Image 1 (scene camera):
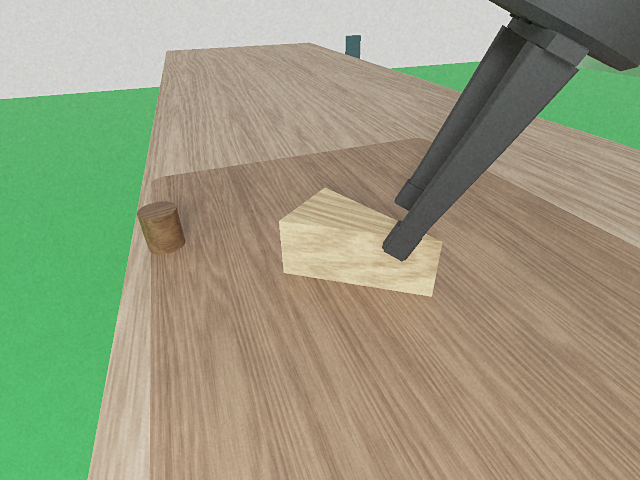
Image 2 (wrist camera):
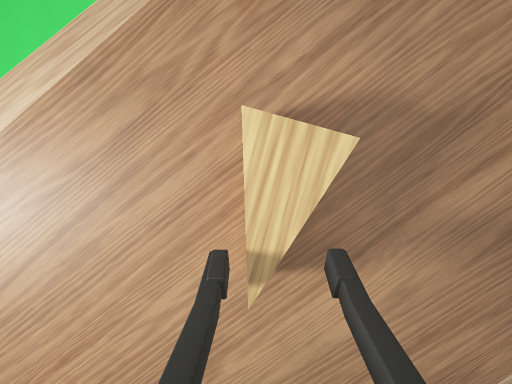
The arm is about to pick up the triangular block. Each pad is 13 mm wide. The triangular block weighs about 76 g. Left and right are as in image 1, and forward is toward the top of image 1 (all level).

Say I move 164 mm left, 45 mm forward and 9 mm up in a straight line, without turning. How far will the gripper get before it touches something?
About 37 mm
